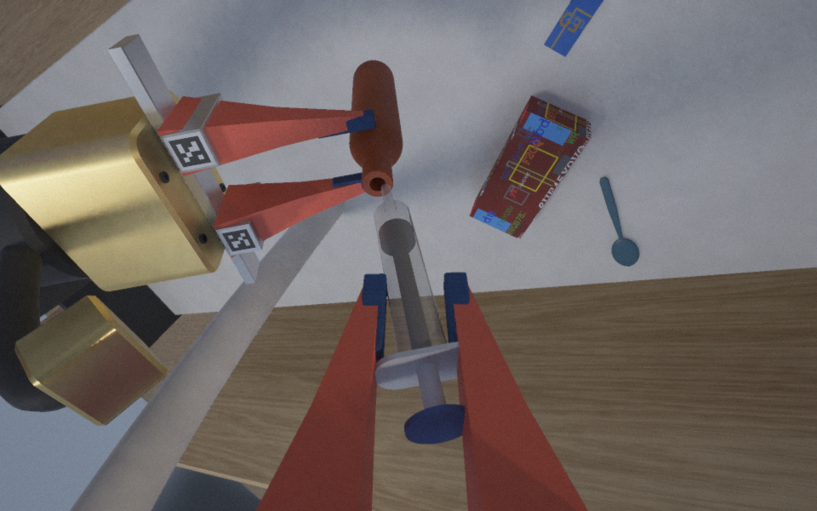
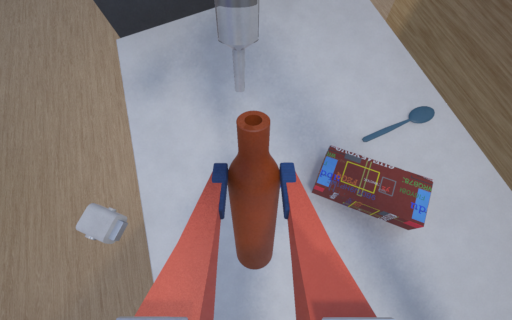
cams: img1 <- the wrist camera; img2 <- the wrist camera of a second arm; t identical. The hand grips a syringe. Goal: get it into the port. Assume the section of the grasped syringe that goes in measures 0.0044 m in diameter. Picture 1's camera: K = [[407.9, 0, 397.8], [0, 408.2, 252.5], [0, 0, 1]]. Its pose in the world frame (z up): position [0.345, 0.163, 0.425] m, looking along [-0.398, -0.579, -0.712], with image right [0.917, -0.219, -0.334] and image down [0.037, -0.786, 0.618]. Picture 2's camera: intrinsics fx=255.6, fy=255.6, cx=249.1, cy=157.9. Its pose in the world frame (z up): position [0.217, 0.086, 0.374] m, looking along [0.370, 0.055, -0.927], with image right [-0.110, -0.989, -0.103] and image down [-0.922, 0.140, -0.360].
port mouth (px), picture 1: [377, 184]
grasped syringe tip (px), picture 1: [385, 187]
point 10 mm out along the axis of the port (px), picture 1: [378, 198]
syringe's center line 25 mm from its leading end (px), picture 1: [394, 227]
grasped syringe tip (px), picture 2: [239, 90]
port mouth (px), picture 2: [253, 120]
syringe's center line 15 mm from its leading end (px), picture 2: [238, 47]
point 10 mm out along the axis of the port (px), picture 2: [253, 97]
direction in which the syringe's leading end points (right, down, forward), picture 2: [0.00, 0.75, 0.66]
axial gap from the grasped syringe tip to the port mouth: 11 mm
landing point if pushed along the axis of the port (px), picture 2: [241, 114]
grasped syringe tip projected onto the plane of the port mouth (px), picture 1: [384, 173]

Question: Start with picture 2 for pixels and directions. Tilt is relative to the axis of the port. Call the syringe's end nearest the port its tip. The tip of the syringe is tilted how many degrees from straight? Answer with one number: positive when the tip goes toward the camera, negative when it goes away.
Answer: +5.0°

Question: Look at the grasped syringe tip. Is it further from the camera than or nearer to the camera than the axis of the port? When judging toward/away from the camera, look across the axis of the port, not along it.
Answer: further

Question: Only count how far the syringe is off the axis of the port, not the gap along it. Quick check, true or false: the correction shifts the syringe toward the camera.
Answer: True

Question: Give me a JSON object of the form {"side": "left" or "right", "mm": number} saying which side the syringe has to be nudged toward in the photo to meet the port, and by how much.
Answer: {"side": "right", "mm": 5}

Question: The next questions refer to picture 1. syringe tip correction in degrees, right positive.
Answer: 5.1

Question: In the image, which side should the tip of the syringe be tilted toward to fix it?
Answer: Right
